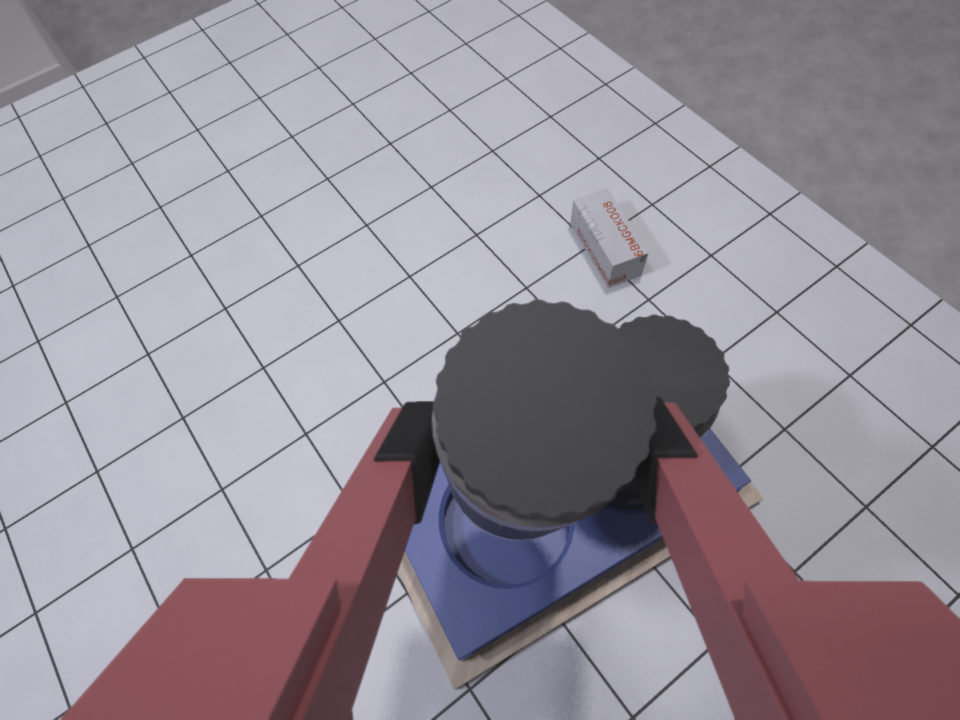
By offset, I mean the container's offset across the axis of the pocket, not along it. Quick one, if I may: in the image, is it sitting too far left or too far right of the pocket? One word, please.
right
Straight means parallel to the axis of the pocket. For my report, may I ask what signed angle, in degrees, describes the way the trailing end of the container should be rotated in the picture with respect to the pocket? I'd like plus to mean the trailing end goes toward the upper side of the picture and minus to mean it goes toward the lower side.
+9°
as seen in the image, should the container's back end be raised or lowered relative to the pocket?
it should be raised.
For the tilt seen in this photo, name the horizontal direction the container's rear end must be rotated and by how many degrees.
Left, 3°
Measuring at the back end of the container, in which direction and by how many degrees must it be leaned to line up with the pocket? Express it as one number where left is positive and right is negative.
+3°
